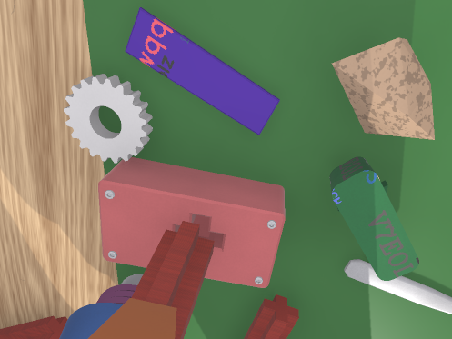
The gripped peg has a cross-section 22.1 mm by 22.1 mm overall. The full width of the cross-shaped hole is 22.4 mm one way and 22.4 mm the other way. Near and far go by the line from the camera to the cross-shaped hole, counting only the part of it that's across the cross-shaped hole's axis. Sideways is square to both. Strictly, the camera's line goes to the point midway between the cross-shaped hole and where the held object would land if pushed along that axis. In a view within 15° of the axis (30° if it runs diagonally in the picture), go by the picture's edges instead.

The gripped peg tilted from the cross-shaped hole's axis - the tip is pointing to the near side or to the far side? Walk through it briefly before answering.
If it were straight, the gripped peg would be seen about 33° from end-on
It's seen about 44° from end-on
Its tail end leans 44 - 33 = 11° to the far side, so its tip points to the near side
Answer: Near side
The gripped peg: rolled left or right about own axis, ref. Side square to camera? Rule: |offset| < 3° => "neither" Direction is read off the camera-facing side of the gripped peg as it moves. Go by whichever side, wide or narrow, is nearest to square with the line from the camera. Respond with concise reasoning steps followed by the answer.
Across its tip, its midline runs from [165, 235] to [213, 247]
Square to the camera, that would run from [166, 231] to [212, 250]
So it's rolled about 13° left
Answer: Left
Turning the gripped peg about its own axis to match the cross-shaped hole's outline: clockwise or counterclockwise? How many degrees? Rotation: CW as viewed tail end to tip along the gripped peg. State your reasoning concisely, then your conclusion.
Across its tip, its midline runs from [165, 235] to [213, 247]
Matched to the cross-shaped hole, that would run from [165, 236] to [213, 246]
So it's rolled about 1° clockwise
Answer: Counterclockwise, 1°
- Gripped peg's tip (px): [189, 241]
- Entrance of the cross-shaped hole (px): [198, 238]
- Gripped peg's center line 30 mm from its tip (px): [169, 289]
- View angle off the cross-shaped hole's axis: 32°
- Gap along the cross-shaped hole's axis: 3.8 mm
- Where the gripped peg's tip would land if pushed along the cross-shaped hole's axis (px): [191, 237]
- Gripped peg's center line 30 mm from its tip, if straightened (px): [174, 281]
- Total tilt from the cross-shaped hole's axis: 11°
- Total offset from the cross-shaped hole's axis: 3.2 mm
